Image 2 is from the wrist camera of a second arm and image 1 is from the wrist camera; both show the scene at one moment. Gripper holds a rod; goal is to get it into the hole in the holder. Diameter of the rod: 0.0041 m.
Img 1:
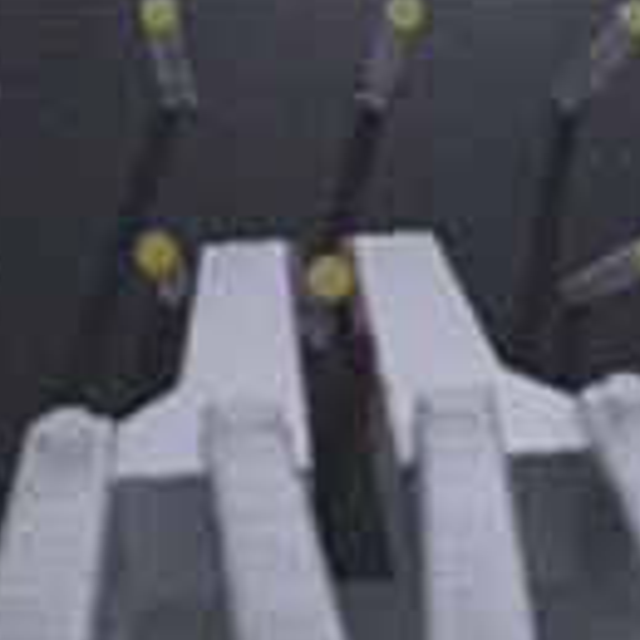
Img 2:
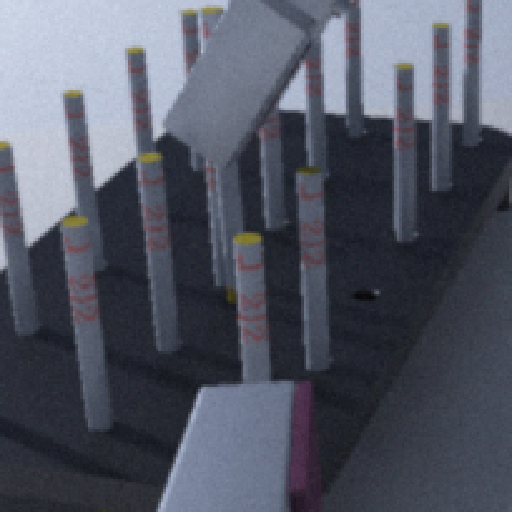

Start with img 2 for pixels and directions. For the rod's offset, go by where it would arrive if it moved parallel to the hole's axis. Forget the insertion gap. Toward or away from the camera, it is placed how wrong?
Too much toward the camera

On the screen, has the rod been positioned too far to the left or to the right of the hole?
It has been positioned too far to the left.
